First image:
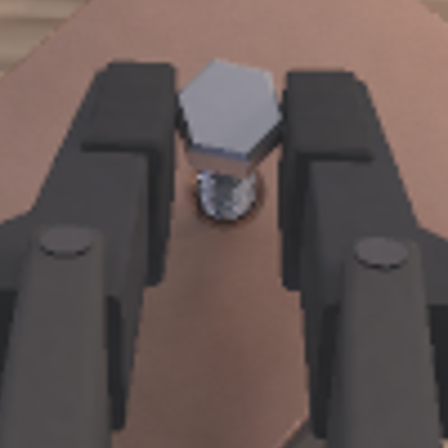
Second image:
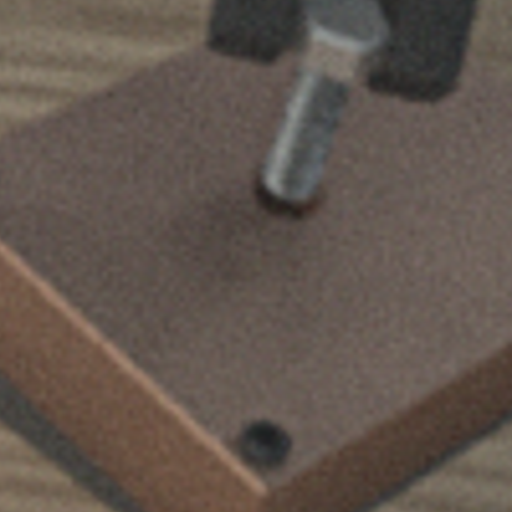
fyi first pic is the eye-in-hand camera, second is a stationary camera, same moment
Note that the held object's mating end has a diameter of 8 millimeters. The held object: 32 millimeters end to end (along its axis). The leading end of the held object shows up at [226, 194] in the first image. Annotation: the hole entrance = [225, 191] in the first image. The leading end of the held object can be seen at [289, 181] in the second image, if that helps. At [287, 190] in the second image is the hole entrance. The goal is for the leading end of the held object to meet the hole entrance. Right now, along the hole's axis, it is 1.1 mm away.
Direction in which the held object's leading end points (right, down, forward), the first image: [-0.09, 0.38, 0.92]
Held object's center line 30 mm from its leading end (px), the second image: [343, 23]
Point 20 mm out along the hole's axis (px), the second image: [323, 86]
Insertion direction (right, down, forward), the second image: [-0.21, 0.82, 0.53]
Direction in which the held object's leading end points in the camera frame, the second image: [-0.21, 0.82, 0.53]
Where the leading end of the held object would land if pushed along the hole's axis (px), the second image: [287, 186]
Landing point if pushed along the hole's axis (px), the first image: [226, 196]

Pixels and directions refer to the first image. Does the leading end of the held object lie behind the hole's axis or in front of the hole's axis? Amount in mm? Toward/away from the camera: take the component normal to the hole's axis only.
In front, 0.8 mm
